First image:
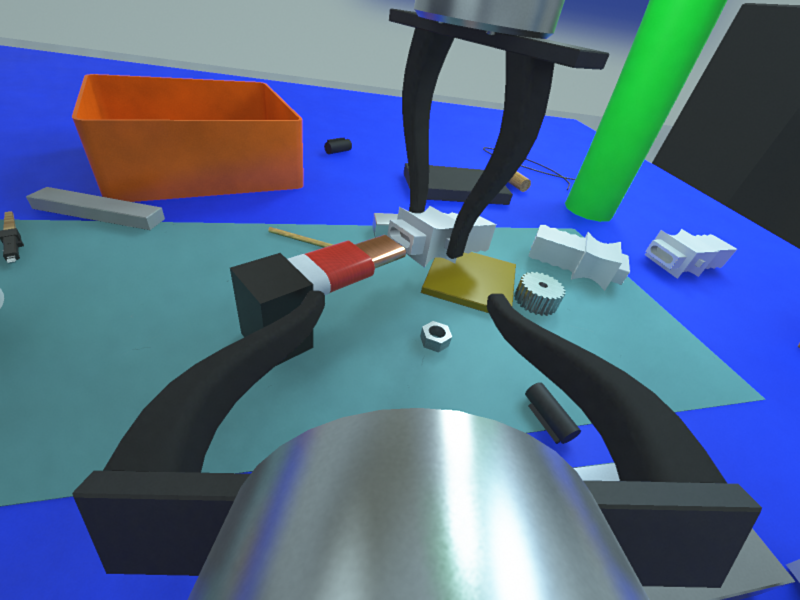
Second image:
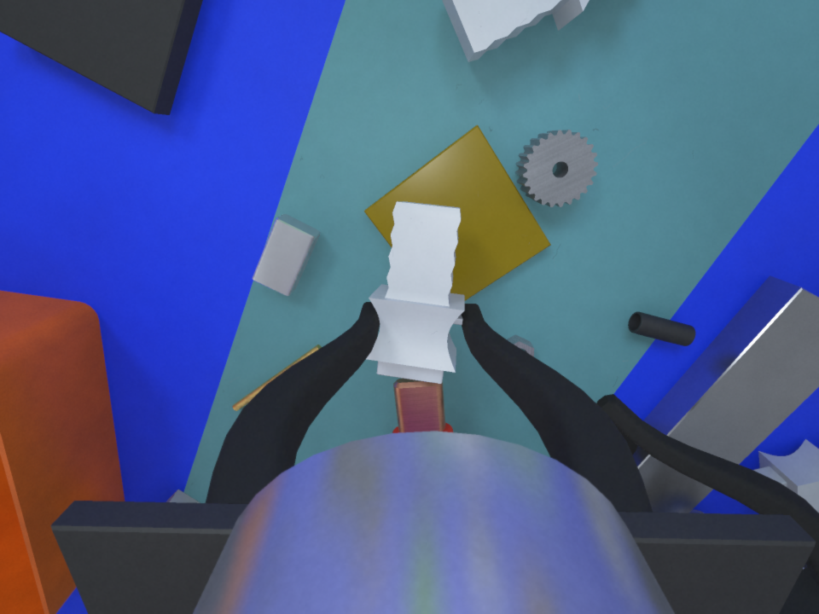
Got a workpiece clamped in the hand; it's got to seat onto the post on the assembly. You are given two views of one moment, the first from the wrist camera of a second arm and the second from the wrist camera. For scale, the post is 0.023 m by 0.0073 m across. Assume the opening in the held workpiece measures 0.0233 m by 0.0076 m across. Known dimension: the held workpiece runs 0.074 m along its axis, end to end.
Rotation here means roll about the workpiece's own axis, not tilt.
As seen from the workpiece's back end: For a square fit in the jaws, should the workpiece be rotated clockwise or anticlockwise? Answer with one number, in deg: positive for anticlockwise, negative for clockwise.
6
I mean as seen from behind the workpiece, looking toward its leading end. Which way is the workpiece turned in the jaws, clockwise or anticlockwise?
Clockwise
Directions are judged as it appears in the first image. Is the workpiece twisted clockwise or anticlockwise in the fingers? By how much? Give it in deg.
6° anticlockwise
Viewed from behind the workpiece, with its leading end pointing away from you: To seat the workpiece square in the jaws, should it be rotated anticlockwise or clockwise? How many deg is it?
6° anticlockwise
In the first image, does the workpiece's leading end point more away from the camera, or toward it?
Toward
